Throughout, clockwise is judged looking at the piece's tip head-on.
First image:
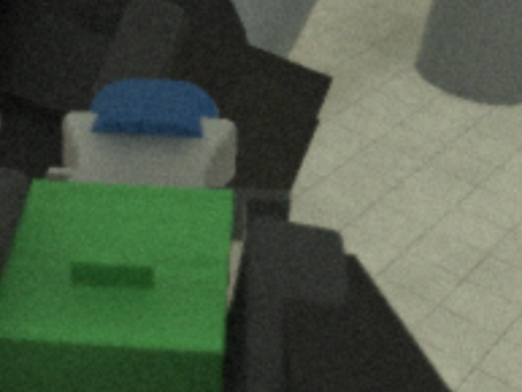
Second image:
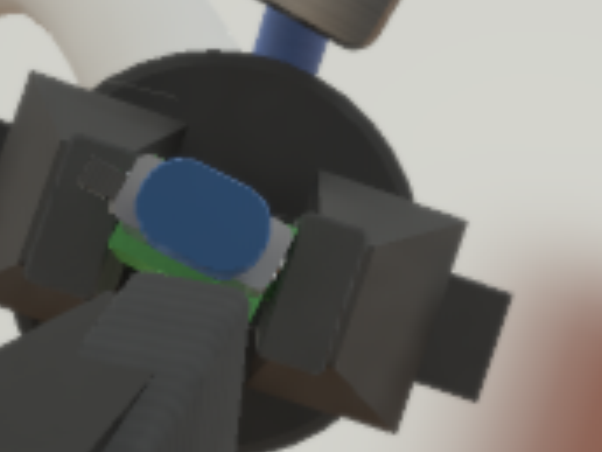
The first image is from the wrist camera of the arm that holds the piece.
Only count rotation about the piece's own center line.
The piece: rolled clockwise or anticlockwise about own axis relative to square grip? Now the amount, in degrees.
Clockwise, 9°
